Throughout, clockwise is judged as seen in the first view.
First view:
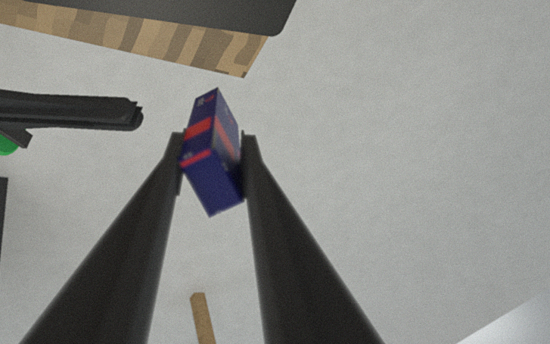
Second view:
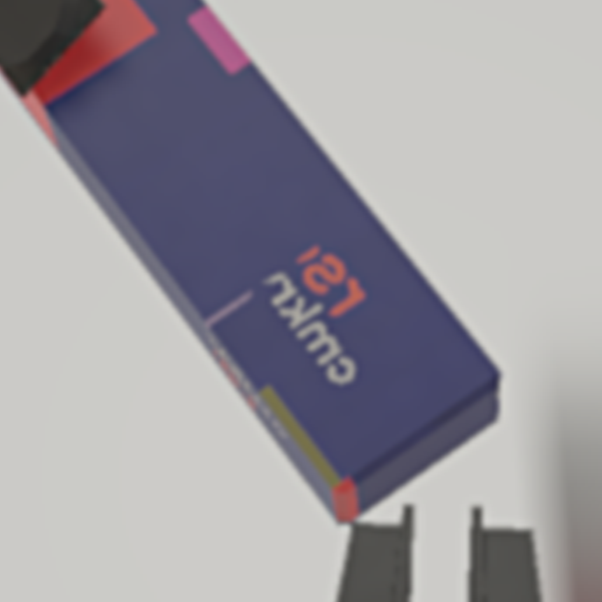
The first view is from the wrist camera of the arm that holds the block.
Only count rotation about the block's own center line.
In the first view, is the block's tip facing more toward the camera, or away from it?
away
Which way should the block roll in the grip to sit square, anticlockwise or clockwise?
clockwise
